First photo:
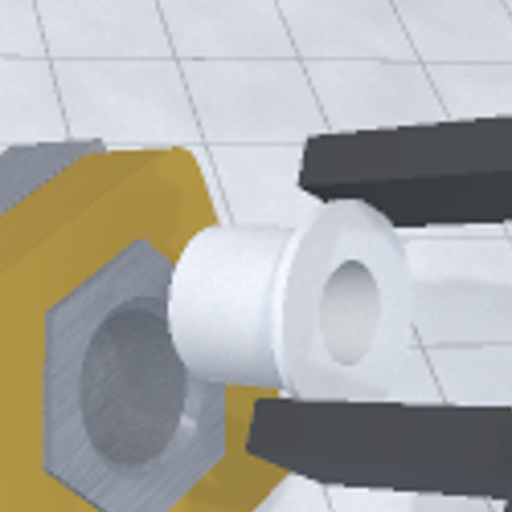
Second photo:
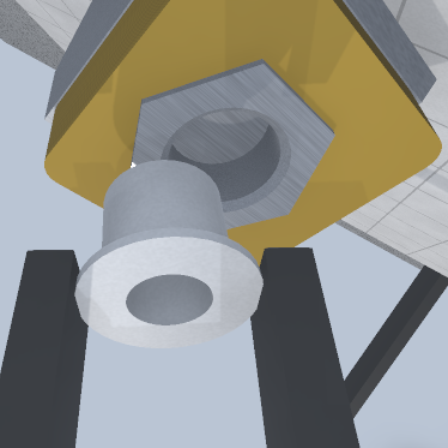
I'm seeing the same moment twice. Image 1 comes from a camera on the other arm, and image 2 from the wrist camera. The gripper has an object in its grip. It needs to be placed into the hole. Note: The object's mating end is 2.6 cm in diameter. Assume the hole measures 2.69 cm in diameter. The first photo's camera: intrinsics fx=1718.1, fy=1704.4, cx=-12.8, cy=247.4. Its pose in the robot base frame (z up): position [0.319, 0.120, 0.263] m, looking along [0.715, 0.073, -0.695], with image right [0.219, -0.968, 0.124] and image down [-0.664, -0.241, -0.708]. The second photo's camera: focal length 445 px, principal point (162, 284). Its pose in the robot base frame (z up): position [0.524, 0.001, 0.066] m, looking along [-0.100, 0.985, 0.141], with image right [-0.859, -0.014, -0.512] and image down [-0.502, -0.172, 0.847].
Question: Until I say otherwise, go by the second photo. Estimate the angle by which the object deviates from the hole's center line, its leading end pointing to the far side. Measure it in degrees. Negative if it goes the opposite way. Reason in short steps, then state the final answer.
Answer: If it were straight, the object would be seen about 45° from end-on
It's seen about 43° from end-on
Its back end leans 45 - 43 = 2° to the near side, so its leading end points to the far side
Final answer: 2
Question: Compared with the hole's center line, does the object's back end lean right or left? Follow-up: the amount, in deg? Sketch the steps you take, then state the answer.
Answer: Leading end at (162, 208)
20 mm back along its center line: (167, 279)
If it were straight, that would be at (164, 281)
The difference has a component of 3.8 px right
At about 5.1 px/mm, that's 3.8 / 5.1 = 0.7 mm
Its back end leans asin(0.7 / 20) = 2° that way, so its leading end points left
Final answer: 2° right
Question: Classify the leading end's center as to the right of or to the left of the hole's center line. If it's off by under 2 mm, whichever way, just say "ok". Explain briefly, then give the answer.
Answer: Leading end at (162, 208), hole at (224, 166)
Gap along the axis ≈ 12.8 mm
Pushed straight in, it lands at (161, 170)
Its miss has a component of 63.4 px left
Scale that way ≈ 4.22 px/mm
Offset = 63.4 / 4.22 = 15.0 mm
Final answer: Left
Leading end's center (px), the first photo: (219, 303)
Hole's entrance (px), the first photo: (143, 387)
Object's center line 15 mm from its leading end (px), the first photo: (294, 308)
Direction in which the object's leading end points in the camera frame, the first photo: [-0.70, -0.04, 0.72]
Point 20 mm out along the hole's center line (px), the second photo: (234, 229)
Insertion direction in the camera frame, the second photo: [-0.02, -0.81, 0.58]
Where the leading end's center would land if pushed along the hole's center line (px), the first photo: (160, 301)
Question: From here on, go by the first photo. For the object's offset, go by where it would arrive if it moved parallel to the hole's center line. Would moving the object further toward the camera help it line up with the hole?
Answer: Yes
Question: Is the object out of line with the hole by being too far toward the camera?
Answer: No
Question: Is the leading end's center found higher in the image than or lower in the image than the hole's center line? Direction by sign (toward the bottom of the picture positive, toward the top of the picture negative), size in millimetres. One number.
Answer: -14.7
